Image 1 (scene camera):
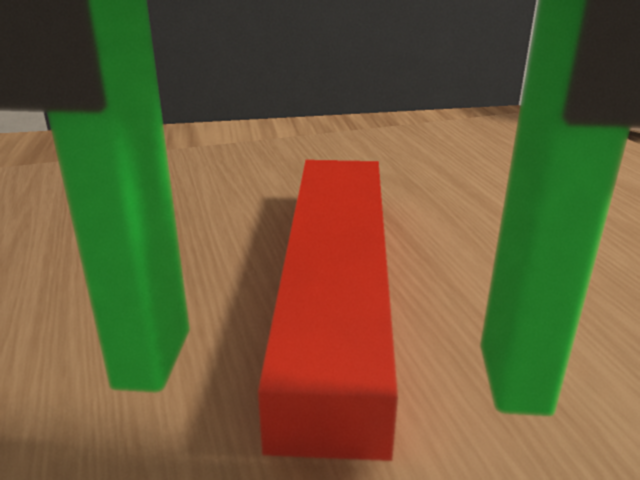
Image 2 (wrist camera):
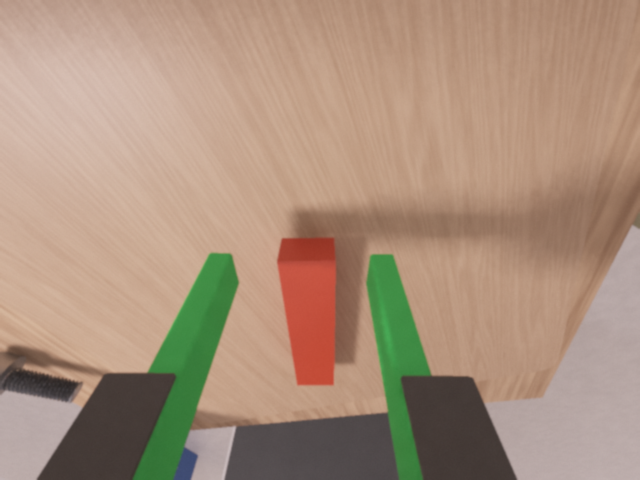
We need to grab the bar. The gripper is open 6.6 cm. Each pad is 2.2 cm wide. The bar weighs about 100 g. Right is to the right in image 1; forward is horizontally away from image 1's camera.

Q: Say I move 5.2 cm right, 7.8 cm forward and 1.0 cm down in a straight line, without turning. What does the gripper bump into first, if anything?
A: Nothing
